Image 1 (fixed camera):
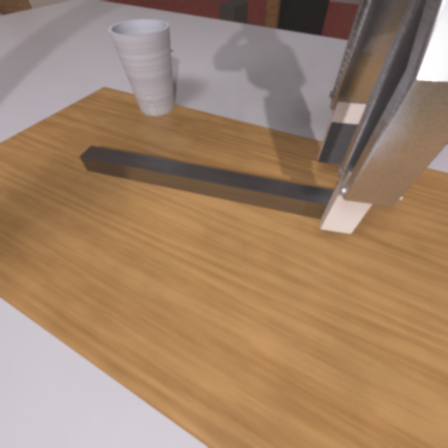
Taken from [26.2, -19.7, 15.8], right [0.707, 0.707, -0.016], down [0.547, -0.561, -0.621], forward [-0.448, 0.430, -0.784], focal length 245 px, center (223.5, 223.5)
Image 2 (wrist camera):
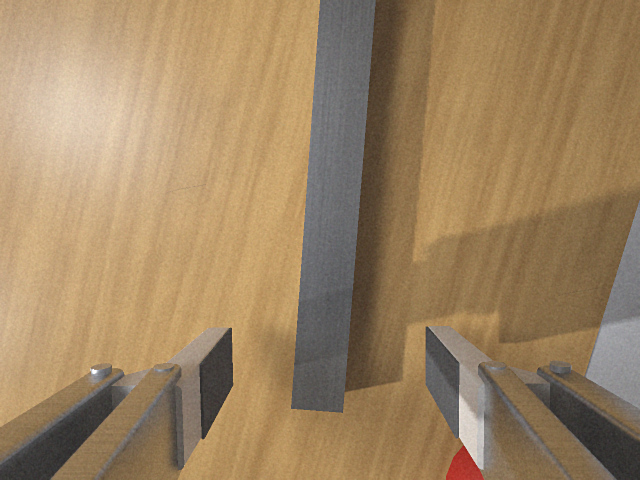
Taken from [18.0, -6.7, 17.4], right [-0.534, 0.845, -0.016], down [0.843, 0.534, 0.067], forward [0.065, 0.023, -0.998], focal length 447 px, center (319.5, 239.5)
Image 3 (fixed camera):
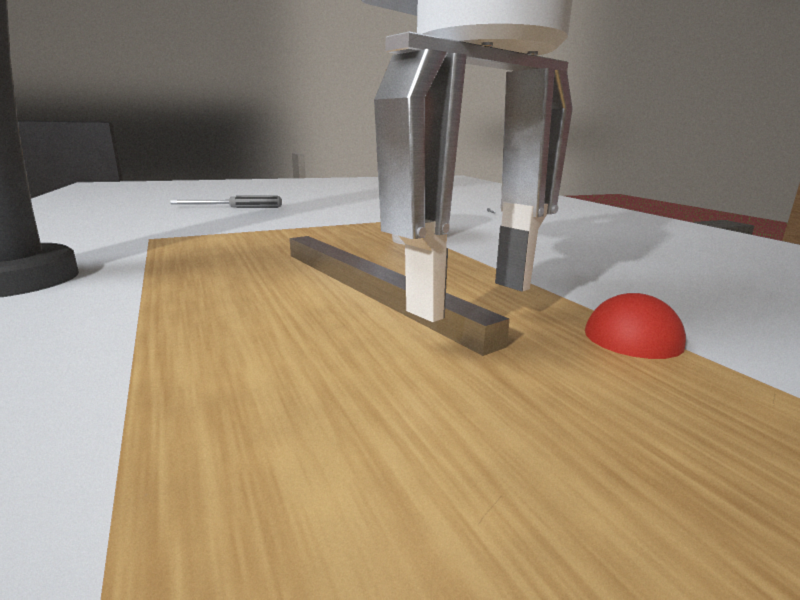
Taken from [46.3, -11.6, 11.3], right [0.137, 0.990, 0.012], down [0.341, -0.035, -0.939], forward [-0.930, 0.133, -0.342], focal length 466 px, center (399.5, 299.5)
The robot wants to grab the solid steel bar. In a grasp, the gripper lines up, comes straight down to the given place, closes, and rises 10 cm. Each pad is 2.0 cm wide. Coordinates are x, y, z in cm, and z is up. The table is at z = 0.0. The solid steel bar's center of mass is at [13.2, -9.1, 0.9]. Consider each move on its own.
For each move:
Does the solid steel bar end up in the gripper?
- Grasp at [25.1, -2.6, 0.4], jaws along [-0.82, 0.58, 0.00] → No
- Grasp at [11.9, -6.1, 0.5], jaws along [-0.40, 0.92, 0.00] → No
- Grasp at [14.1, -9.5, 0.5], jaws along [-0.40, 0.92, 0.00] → Yes
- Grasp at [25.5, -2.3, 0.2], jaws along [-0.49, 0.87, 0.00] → No
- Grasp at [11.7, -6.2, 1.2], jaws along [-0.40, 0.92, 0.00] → No
